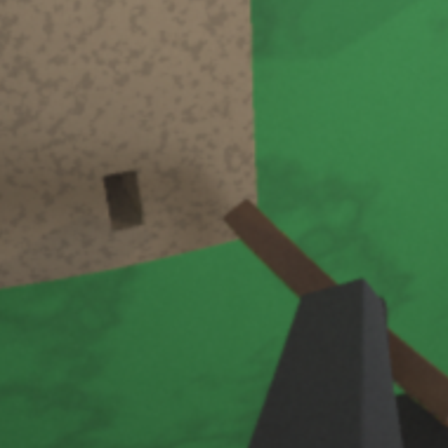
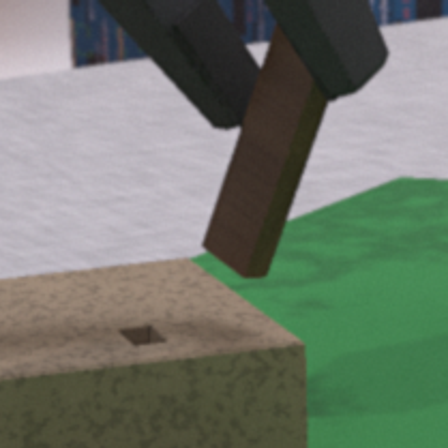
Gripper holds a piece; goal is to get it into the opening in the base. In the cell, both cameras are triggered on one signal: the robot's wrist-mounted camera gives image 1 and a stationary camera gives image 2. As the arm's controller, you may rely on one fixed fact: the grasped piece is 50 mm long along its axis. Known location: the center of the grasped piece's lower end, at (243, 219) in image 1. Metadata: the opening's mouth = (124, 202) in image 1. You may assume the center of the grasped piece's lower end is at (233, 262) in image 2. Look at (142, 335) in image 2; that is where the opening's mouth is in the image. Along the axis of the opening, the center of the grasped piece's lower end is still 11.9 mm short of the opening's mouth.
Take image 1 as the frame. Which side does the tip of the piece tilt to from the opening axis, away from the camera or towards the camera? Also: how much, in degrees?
19° towards

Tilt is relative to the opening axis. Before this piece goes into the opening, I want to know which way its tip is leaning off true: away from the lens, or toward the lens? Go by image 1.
Toward the lens

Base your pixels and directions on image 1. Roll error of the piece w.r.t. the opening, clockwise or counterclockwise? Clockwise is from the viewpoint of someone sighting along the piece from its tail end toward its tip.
counterclockwise

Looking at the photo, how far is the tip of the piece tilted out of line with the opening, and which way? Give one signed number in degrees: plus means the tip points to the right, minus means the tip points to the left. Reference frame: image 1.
-11°

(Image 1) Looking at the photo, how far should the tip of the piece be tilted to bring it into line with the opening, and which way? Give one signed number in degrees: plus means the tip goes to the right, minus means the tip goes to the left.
11°

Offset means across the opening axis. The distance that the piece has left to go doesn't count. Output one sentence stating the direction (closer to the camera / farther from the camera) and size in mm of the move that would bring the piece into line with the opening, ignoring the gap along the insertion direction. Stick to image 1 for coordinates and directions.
Move it 5.0 mm closer to the camera.
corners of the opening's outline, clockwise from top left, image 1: (102, 176), (136, 170), (144, 225), (112, 232)
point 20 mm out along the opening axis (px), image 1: (160, 275)
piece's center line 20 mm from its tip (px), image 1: (322, 295)
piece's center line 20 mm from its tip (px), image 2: (266, 165)
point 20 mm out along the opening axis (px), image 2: (137, 231)
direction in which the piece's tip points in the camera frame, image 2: [-0.19, 0.84, 0.51]
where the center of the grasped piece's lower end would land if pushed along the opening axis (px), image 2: (235, 324)
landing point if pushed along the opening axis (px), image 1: (217, 180)

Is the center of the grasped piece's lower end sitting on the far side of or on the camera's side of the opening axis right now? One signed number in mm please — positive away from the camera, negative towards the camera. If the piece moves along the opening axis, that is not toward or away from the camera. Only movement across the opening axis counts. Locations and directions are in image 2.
4.9
